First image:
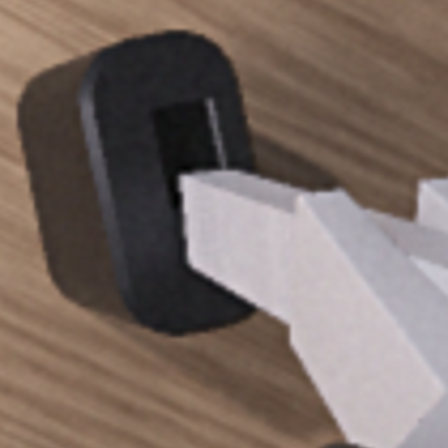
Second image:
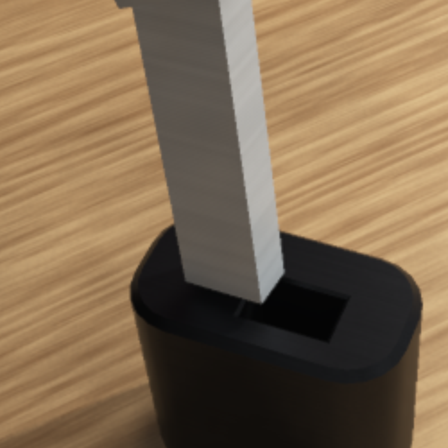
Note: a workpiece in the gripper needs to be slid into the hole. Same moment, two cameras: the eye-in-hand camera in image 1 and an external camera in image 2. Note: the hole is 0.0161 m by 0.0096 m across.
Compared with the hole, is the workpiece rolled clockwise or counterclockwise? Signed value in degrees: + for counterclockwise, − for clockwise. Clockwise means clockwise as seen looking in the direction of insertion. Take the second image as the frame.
-4.8
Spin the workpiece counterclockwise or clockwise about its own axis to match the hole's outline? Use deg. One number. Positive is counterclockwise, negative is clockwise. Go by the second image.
4.8
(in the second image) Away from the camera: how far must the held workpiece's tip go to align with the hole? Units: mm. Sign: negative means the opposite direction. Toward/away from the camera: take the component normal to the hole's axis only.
-4.9
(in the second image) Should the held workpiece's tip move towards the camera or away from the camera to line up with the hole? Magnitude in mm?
towards, 4.9 mm
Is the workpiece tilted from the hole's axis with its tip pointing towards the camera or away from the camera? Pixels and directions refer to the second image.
towards
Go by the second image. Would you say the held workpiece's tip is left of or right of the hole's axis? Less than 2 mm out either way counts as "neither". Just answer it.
left
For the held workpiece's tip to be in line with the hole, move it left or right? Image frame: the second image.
right
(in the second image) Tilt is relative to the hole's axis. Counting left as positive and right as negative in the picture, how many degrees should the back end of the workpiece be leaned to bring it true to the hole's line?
-2.1°
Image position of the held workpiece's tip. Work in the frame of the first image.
[209, 216]
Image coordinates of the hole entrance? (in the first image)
[191, 153]
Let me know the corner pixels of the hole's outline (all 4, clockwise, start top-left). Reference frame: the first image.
[153, 111], [208, 100], [228, 195], [173, 207]
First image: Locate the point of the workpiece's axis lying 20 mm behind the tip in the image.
[253, 235]
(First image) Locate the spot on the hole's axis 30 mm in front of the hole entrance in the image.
[273, 147]
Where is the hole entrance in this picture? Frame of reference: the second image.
[292, 305]
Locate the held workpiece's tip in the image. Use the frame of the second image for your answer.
[235, 278]
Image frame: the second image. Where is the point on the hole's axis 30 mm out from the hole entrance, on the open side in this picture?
[285, 184]
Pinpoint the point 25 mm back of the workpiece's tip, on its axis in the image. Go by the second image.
[216, 162]
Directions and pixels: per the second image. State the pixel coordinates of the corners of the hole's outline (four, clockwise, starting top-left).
[259, 272], [346, 297], [326, 340], [237, 314]
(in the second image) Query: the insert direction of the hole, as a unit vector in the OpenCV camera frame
[0.02, 0.60, 0.80]
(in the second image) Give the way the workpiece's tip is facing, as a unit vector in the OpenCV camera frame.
[0.07, 0.70, 0.71]
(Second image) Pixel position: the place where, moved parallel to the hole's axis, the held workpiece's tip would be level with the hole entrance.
[236, 288]
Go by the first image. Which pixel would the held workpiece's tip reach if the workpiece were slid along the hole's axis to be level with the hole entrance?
[203, 216]
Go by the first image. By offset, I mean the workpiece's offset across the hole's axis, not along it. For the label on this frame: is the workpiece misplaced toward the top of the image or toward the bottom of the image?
Bottom
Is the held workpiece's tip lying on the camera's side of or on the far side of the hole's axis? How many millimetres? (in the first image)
far side, 1.8 mm
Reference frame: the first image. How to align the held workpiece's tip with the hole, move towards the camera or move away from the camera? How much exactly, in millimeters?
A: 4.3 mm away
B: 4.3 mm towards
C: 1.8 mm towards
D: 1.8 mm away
C
